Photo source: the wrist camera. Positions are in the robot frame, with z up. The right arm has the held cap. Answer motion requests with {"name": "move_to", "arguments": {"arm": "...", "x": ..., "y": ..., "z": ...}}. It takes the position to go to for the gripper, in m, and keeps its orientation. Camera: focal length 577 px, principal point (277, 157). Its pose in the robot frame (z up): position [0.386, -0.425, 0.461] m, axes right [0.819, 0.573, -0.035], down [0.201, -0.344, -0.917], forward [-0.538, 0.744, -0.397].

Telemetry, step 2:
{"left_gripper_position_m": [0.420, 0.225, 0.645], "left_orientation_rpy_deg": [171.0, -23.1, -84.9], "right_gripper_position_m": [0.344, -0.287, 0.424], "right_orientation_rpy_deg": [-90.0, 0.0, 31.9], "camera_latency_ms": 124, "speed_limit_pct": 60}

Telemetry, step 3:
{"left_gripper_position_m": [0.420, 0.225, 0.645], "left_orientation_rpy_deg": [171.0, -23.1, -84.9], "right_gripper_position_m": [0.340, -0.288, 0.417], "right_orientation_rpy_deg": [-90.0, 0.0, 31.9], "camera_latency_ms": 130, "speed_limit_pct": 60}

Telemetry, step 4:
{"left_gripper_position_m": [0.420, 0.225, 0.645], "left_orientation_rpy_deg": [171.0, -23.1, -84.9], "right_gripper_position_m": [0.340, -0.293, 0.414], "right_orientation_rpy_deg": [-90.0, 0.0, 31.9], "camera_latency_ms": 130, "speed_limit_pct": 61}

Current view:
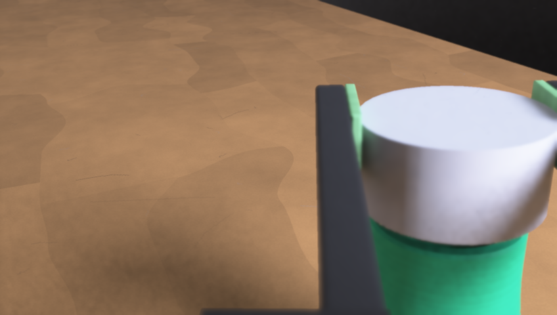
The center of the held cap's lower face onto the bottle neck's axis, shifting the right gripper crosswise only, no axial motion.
{"name": "move_to", "arguments": {"arm": "right", "x": 0.340, "y": -0.293, "z": 0.414}}
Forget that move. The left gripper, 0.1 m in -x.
{"name": "move_to", "arguments": {"arm": "left", "x": 0.320, "y": 0.225, "z": 0.645}}
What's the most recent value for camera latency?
130 ms
